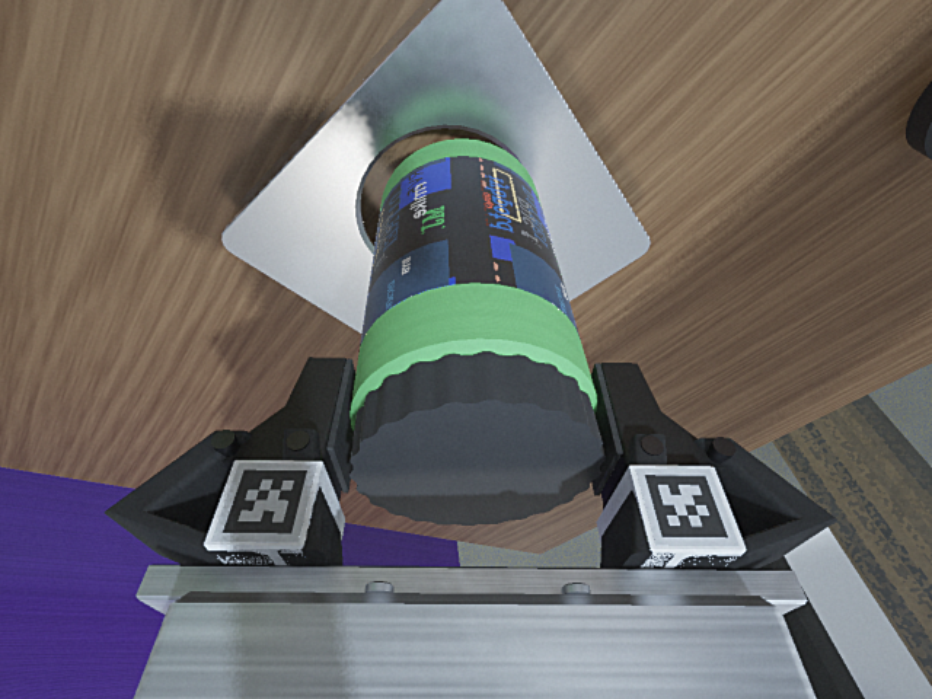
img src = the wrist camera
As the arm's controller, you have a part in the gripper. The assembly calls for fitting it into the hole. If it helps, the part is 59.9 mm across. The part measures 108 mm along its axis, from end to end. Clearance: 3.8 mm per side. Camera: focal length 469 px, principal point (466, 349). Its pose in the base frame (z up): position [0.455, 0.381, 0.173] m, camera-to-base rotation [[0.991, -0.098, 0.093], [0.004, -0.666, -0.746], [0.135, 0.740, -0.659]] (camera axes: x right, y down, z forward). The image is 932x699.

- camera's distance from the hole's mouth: 19.9 cm
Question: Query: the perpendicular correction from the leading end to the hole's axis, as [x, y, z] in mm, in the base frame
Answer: [-4.8, -6.1, 0.0]
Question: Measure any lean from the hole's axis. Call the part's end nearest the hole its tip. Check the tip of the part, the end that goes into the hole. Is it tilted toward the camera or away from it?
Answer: Away from it
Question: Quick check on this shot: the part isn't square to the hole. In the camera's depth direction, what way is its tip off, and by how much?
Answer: Away from the camera, 2°
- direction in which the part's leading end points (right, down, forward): [-0.04, -0.74, 0.68]
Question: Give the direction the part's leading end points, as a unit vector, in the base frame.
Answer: [0.09, -0.02, -1.00]
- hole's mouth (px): (445, 214)
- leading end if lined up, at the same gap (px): (448, 230)
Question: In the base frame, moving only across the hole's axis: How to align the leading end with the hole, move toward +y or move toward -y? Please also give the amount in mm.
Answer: 6.1 mm -y
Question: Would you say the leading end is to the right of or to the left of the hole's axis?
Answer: right
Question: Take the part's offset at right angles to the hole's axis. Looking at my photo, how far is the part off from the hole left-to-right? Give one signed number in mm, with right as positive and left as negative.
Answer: +5.7 mm
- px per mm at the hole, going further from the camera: 2.2
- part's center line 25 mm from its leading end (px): (462, 254)
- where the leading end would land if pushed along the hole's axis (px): (456, 200)
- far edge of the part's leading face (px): (471, 272)
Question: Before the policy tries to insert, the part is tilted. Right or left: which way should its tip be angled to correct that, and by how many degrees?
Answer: Left, 5 degrees
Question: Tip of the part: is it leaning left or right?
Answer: Right.
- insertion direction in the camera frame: [-0.13, -0.74, 0.66]
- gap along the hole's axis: 10.8 mm
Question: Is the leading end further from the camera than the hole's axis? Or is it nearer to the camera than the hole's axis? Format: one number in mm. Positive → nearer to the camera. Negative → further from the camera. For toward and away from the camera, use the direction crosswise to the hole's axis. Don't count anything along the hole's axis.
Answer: +5.3
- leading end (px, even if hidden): (460, 215)
